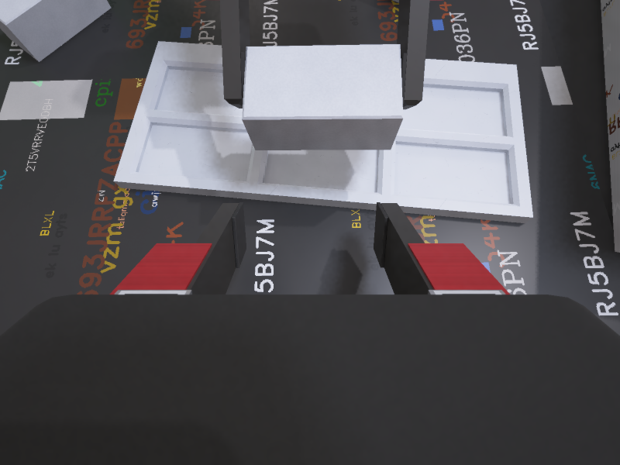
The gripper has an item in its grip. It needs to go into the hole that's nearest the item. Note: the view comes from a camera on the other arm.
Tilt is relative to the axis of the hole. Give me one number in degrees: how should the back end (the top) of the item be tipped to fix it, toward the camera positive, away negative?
-8.3°
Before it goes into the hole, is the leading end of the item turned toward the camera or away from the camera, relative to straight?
away
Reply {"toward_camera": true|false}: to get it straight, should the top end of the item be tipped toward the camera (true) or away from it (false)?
{"toward_camera": false}
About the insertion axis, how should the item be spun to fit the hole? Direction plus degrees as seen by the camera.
CW 4.8°
